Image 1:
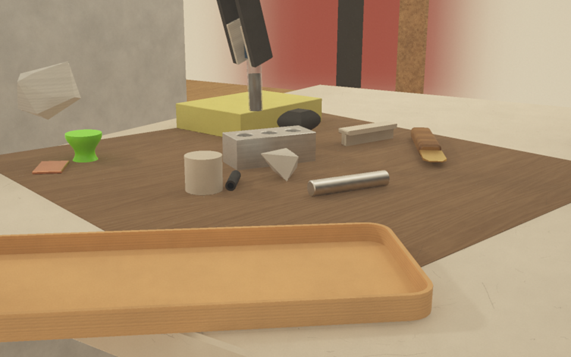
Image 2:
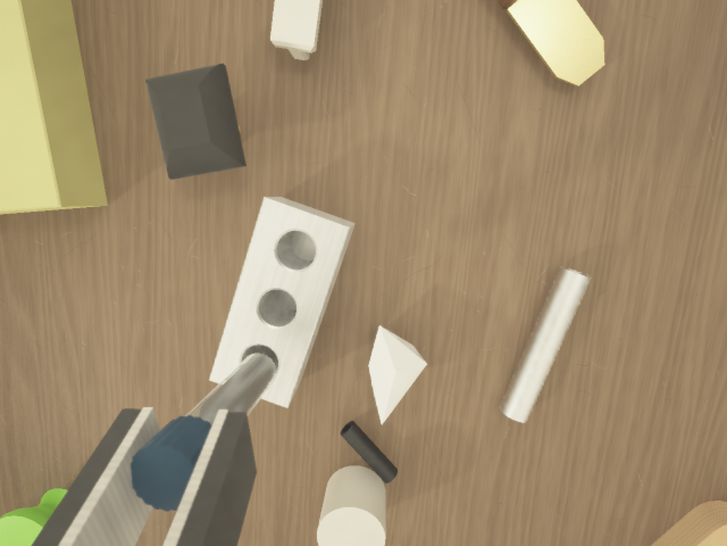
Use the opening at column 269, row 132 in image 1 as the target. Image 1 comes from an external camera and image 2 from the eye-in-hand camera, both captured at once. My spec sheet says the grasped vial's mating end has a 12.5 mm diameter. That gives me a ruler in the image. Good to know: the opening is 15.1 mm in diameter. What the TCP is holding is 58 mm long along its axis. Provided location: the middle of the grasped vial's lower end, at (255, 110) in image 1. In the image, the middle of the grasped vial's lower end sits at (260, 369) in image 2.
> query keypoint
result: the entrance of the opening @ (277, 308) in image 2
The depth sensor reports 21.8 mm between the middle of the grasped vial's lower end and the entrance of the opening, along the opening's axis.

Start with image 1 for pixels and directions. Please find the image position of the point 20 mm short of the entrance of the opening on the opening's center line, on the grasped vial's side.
(269, 110)
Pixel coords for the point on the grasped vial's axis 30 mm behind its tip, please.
(254, 76)
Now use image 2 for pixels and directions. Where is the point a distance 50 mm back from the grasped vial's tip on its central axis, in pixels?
(182, 456)
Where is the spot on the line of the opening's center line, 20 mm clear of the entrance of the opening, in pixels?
(261, 323)
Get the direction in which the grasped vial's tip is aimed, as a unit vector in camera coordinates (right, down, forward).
[0.11, -0.17, 0.98]
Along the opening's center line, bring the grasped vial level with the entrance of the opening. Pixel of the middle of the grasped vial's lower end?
(276, 347)
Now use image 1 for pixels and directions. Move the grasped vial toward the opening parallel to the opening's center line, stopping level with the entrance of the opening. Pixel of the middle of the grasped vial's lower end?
(256, 134)
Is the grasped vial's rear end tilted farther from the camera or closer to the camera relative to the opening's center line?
farther
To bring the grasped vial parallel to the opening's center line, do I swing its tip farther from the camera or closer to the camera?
farther
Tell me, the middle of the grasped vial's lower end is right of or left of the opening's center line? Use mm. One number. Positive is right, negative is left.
-11.8
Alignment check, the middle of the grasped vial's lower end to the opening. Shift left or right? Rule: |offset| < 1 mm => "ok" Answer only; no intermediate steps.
right
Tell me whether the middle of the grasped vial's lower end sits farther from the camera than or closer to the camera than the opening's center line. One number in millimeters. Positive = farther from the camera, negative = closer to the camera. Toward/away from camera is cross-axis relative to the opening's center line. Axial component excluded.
-10.4
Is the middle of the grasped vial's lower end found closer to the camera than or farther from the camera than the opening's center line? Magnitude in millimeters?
closer, 10.4 mm
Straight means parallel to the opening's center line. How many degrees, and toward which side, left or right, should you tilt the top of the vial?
2 degrees, right
